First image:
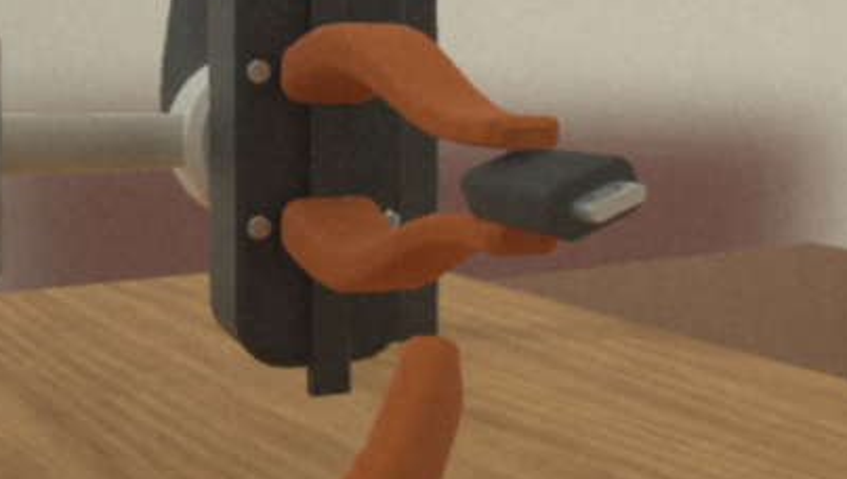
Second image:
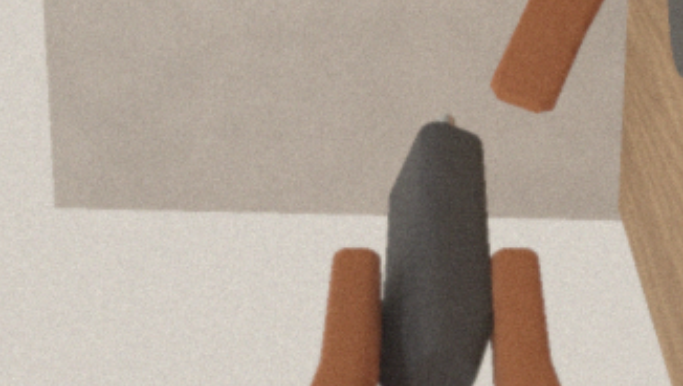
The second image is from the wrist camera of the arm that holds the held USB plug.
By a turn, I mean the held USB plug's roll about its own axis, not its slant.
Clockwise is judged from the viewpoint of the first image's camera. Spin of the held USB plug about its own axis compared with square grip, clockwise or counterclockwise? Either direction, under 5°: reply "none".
Counterclockwise

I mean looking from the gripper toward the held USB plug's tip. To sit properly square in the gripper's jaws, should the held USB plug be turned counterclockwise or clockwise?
Counterclockwise
